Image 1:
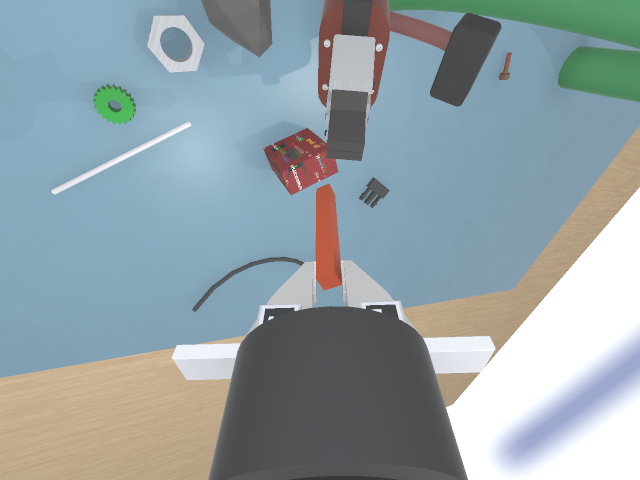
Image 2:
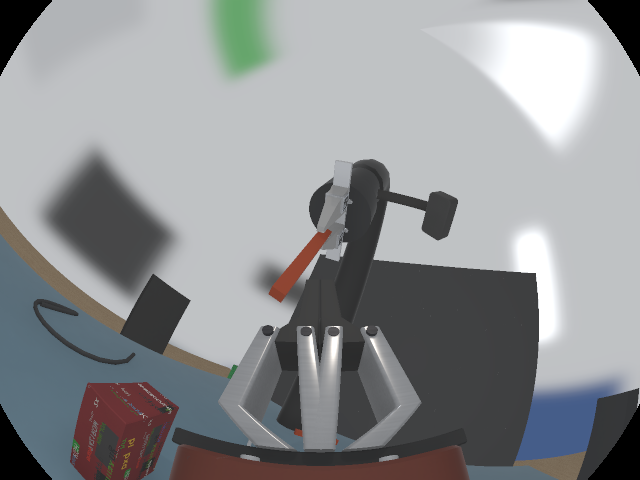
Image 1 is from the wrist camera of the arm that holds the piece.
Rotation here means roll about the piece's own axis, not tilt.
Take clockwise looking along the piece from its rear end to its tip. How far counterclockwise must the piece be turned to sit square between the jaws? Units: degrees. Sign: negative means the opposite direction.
-22

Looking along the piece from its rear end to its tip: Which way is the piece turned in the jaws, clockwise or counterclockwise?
counterclockwise
